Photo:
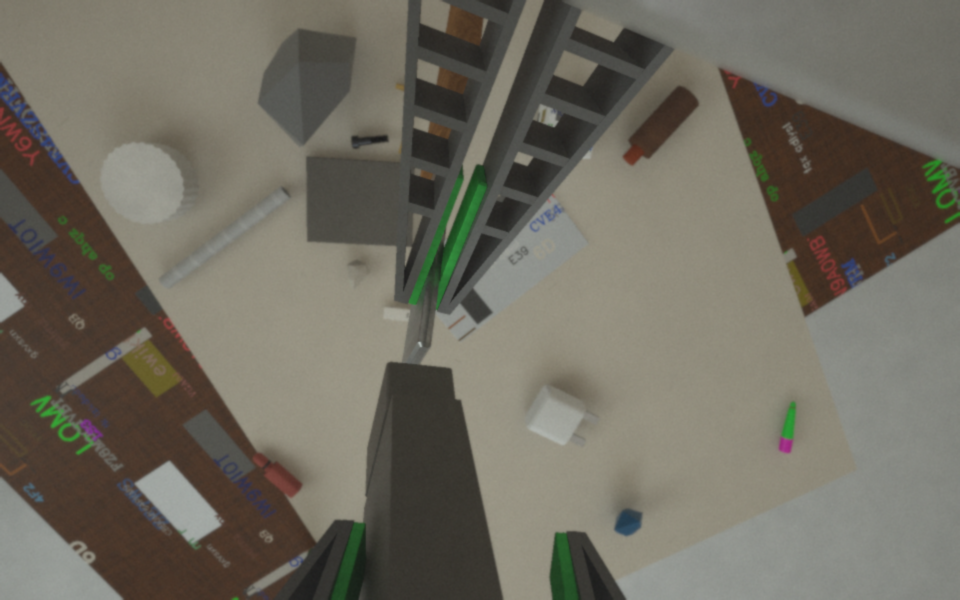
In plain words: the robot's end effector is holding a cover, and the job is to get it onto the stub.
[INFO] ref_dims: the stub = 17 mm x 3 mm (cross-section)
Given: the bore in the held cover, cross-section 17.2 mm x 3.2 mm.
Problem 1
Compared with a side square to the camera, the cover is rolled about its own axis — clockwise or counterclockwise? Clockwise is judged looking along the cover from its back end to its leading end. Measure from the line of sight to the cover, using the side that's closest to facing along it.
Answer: clockwise

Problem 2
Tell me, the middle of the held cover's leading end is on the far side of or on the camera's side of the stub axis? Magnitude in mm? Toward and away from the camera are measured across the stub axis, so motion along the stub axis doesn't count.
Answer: 0.0 mm

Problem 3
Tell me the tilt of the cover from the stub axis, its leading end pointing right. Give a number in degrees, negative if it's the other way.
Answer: -8

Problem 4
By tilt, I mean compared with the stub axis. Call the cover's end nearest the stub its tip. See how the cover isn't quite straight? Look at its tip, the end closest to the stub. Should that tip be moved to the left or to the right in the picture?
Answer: Right

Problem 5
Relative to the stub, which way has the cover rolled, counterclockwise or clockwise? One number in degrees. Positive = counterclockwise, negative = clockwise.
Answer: +5

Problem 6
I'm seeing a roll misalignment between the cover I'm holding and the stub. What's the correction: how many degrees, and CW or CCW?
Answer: 5° CW

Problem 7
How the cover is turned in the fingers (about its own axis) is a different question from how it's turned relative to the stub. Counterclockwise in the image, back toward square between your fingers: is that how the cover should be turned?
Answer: Yes

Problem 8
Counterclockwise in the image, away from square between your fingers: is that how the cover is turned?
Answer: No

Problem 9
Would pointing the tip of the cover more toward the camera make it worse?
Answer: No

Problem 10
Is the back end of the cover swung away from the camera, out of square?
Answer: No

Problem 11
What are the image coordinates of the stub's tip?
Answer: (414, 363)

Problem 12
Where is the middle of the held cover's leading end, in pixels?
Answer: (407, 410)

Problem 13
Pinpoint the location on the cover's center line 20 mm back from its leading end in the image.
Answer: (410, 498)

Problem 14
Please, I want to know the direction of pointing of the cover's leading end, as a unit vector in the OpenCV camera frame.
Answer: [-0.12, -0.62, 0.78]

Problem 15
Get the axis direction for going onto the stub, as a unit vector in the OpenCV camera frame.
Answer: [0.06, -0.82, 0.56]

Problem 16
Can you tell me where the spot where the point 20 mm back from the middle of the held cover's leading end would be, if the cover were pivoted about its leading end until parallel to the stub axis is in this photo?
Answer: (392, 512)

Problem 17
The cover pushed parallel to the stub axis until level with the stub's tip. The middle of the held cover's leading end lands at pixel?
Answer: (414, 362)

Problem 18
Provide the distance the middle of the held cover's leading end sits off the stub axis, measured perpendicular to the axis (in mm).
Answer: 0.0
